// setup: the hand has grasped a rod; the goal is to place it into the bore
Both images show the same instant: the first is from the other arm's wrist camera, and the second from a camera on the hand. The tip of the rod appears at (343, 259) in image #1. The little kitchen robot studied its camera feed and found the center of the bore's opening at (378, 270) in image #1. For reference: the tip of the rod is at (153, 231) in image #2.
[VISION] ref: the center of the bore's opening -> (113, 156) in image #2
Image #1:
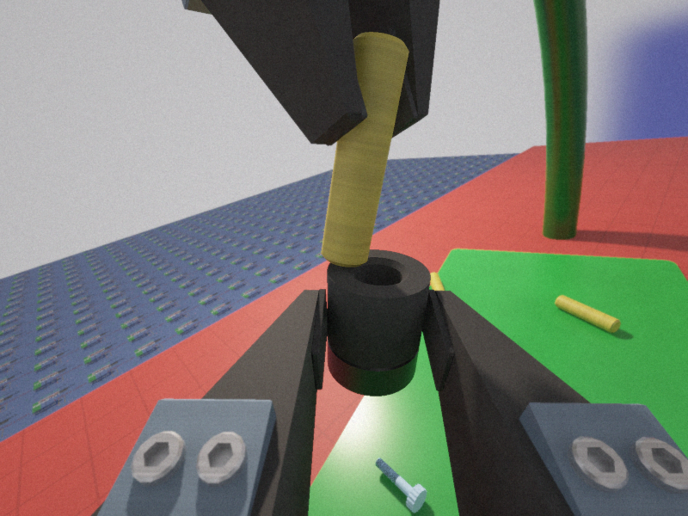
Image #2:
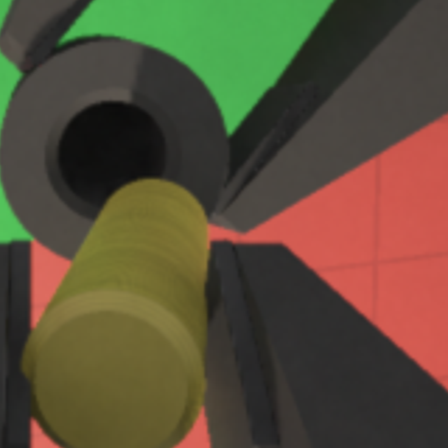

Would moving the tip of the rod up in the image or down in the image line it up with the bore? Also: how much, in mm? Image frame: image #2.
Up, 9 mm
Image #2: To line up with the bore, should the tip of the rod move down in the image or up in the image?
Up
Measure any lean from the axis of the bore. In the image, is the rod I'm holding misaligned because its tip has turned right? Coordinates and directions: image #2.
Yes
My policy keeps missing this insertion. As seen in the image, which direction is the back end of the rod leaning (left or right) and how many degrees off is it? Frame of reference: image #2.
Left, 10 degrees
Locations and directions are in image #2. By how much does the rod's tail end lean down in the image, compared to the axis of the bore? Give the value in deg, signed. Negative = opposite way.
0
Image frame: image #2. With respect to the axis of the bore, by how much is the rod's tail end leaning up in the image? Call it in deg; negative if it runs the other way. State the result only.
0
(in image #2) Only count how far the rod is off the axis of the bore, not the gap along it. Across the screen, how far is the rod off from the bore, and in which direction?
5 mm to the right
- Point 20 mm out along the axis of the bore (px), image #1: (383, 200)
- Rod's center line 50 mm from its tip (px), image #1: (376, 65)
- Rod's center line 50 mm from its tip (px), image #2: (115, 363)
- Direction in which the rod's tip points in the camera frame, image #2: [0.19, -0.13, 0.97]
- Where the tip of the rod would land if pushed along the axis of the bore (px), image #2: (152, 229)
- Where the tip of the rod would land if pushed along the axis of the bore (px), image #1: (343, 263)
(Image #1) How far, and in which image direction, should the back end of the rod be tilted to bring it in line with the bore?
7° to the left
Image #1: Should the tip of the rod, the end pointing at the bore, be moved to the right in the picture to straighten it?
Yes
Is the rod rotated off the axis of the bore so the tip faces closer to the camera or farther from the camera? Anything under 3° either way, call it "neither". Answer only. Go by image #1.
Closer
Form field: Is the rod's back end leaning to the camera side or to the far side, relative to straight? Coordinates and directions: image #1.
The back end leans 6° to the far side.
